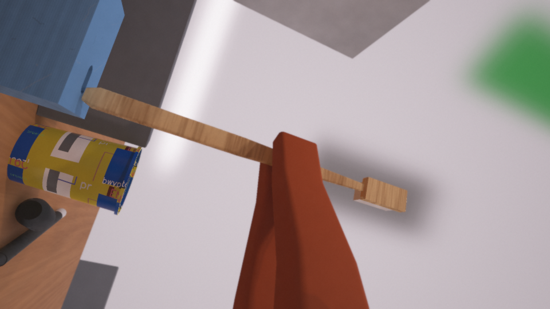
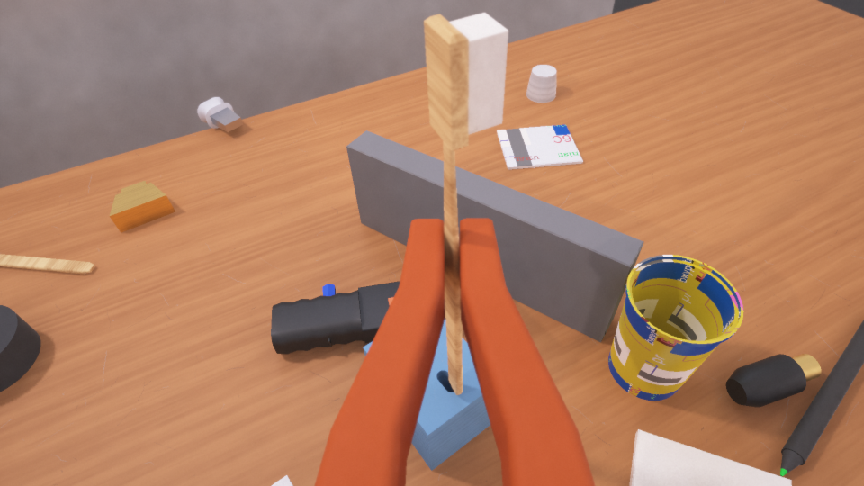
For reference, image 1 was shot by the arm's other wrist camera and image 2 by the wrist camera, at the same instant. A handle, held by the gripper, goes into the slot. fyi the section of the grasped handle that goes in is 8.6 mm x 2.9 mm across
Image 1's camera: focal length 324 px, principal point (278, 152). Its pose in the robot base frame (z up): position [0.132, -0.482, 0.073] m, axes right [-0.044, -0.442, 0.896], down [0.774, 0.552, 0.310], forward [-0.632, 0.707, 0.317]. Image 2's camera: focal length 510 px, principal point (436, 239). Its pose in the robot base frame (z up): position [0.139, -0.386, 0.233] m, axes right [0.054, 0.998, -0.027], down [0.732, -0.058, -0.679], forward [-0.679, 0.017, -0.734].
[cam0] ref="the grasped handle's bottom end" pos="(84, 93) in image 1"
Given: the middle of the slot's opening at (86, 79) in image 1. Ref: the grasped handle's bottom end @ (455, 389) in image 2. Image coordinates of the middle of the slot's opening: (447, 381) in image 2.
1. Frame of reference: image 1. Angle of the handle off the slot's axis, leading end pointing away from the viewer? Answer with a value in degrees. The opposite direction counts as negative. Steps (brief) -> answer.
If it were straight, the handle would be seen about 77° from end-on
It's seen about 76° from end-on
Its rear end leans 77 - 76 = 1° toward the viewer, so its leading end points away from the viewer
Answer: 1
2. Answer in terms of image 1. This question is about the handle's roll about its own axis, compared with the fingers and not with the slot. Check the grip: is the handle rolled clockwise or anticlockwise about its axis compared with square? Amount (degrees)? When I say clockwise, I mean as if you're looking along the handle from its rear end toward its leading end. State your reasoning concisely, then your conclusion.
Across its leading end, its midline runs from (81, 99) to (87, 87)
Square in the fingers, that would run from (81, 98) to (87, 89)
So it's rolled about 27° anticlockwise
Answer: anticlockwise, 27°
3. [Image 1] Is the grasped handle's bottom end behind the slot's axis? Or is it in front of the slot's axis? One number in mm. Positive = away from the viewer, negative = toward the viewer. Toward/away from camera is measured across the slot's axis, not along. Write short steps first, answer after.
Image 1: leading end at (84, 93), slot at (86, 79)
Image 2: leading end at (455, 389), slot at (447, 381)
Let g be the gap along the axis, d the offset away from image 1's camera, and s the offset downward in image 1
s ≈ 5.3 mm
In image 1 it looks 0.7 mm out along the axis: 0.97 g + 0.24 d = 0.7
In image 2 it looks 3.3 mm across the axis (right is positive): 0.72 d + 0.7 s = 3.3
Solving: g = 0.9 mm, d = -0.6 mm
Answer: -0.6
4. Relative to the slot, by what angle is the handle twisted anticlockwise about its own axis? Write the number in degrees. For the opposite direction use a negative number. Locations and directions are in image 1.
-11
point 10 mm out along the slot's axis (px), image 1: (115, 89)
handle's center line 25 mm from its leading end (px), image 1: (153, 117)
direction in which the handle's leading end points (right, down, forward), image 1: [-0.90, -0.31, -0.30]
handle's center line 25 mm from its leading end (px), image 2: (454, 358)
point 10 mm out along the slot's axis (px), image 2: (447, 369)
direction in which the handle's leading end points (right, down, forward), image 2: [0.04, 0.67, 0.74]
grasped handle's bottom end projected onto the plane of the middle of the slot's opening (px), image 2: (455, 390)
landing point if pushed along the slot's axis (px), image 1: (81, 92)
